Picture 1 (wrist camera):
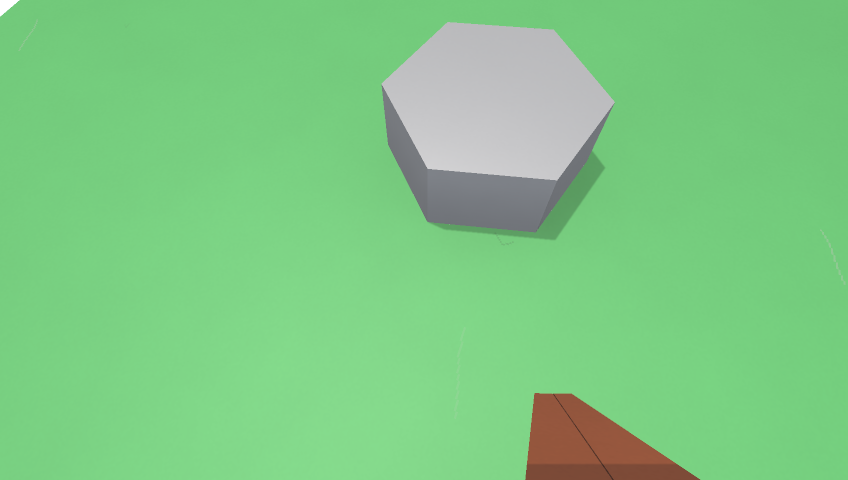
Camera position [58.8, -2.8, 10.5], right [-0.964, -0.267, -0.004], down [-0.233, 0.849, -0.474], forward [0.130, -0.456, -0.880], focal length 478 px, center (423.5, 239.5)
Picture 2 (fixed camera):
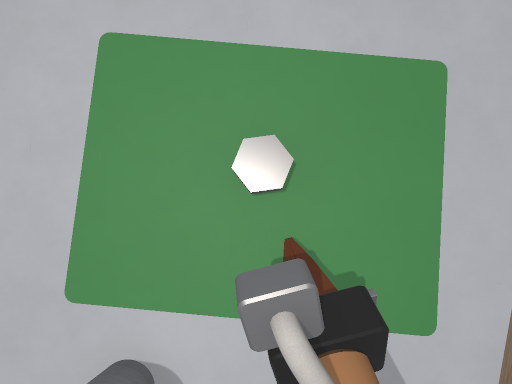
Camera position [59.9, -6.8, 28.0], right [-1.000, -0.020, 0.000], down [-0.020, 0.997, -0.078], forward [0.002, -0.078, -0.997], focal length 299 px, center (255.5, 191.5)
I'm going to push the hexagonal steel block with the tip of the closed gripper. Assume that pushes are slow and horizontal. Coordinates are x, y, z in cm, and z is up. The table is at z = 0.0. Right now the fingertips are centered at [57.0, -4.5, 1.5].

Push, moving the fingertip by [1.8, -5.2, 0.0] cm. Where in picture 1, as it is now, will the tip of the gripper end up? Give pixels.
[503, 169]

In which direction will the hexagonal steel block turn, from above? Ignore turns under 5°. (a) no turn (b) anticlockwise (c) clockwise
a

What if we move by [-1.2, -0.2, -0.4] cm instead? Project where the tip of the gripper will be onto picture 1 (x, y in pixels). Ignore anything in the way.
[610, 430]

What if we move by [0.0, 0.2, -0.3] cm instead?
[544, 433]

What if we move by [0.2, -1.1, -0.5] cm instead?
[539, 365]
